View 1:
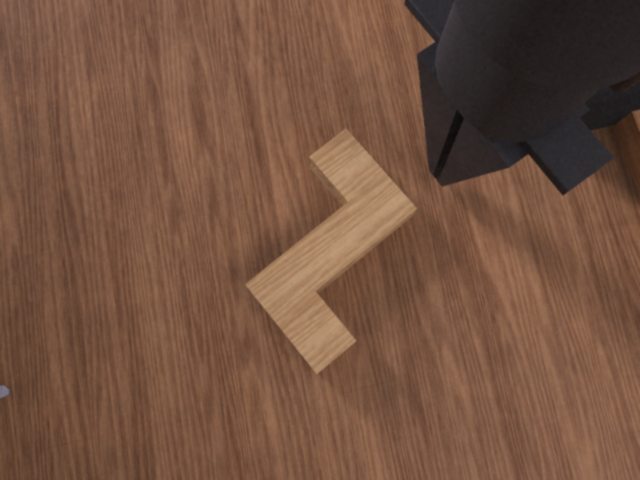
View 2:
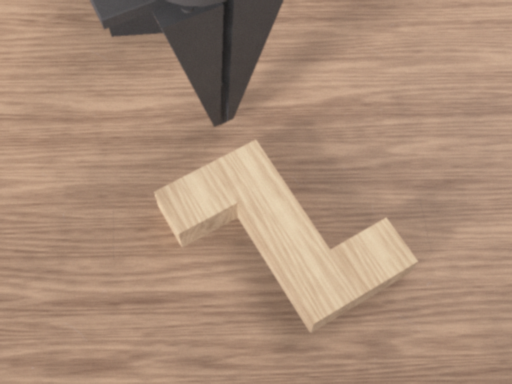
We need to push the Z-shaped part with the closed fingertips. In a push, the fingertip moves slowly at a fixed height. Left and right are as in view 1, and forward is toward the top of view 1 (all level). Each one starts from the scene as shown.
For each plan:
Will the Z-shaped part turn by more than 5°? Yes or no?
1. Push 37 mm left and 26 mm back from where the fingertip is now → No
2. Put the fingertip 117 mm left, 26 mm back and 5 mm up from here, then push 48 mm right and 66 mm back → Yes
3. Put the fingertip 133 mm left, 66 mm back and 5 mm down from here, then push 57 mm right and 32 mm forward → No
